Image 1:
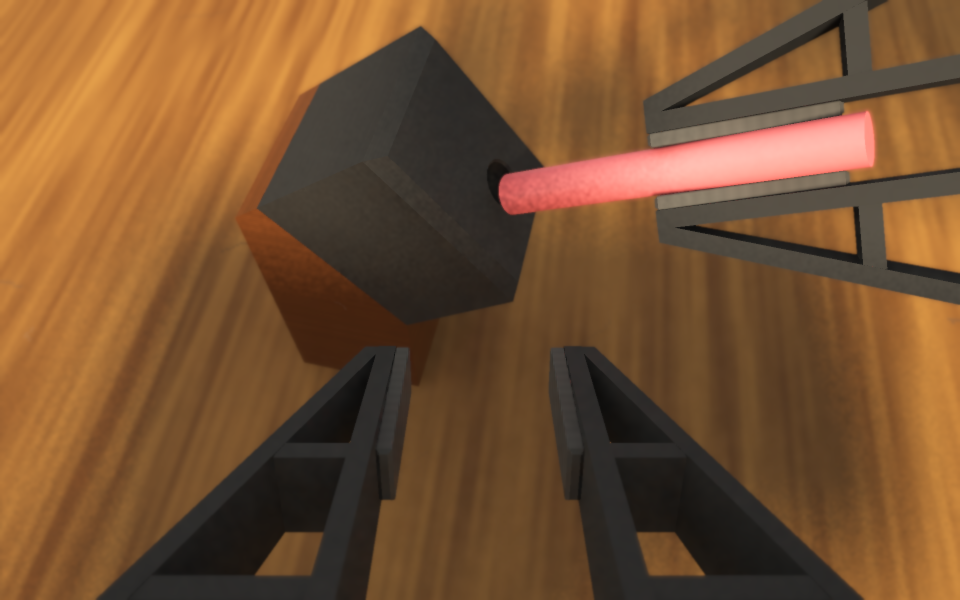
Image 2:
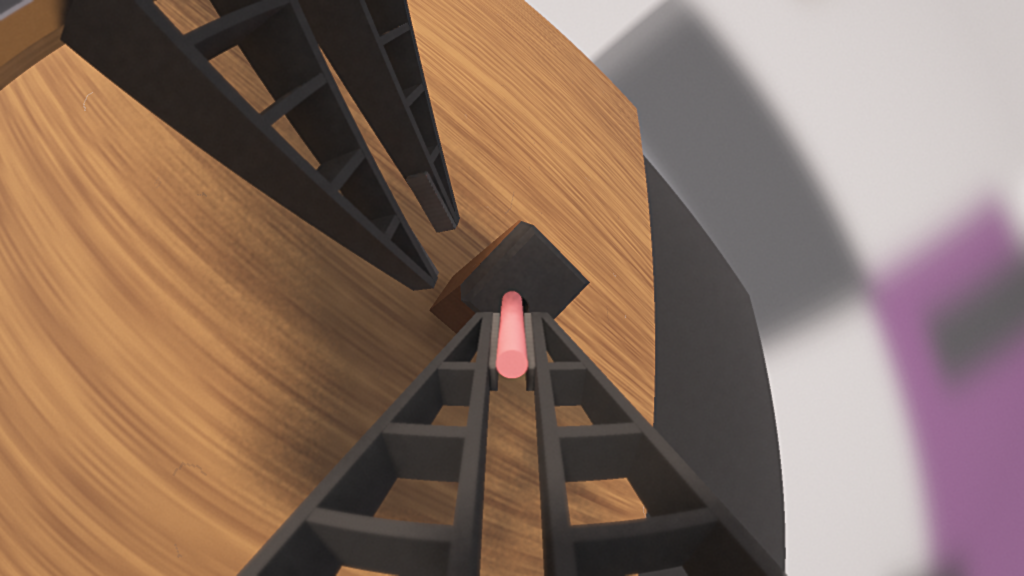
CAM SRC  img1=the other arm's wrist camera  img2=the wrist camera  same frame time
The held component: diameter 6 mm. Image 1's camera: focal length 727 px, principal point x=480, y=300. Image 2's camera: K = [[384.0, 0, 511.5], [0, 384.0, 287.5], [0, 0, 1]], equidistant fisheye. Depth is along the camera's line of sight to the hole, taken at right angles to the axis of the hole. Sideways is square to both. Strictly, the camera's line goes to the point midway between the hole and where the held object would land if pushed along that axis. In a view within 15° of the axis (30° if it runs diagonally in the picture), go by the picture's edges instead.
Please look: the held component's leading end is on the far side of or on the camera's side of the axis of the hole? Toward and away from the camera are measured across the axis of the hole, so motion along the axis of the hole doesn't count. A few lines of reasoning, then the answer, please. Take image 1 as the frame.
Image 1: tip at x=510, y=194, hole at x=502, y=183
Image 2: tip at x=511, y=300, hole at x=517, y=308
Let g be the gap along the axis, d the offset away from image 1's camera, and s the offset downward in image 1
s ≈ 1.9 mm
In image 1 it looks 0.6 mm out along the axis: 0.83 g + 0.56 d - 0.01 s = 0.6
In image 2 it looks -2.8 mm out along the axis: 0.31 g + 0.88 d - 0.36 s = -2.8
Solving: g = 3.1 mm, d = -3.5 mm
Final answer: camera's side

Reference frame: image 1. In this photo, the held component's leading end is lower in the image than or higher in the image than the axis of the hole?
lower

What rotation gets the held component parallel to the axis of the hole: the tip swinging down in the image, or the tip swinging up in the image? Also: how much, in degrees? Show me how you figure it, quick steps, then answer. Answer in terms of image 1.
Tip at x=510, y=194
30 mm back along its center line: x=712, y=163
If it were straight, that would be at x=706, y=128
The difference has a component of 34.6 px down in the image
At about 8.27 px/mm, that's 34.6 / 8.27 = 4.2 mm
Its back end leans asin(4.2 / 30) = 8° that way, so its tip points up in the image
Final answer: down, 8°

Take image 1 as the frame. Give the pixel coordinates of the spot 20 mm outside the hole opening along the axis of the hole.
x=618, y=143

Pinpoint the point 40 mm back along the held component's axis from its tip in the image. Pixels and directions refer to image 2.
x=511, y=350

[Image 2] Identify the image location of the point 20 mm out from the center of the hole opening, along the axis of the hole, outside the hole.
x=529, y=328

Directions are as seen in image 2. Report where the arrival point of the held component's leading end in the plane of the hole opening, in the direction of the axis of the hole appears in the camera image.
x=510, y=298

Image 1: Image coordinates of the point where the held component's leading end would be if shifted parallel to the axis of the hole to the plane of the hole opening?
x=494, y=199

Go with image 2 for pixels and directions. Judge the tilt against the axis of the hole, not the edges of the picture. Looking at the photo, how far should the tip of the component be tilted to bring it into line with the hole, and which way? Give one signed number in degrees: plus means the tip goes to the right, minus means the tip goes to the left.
-7°

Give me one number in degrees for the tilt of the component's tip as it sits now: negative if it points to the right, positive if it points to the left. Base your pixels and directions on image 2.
-7°
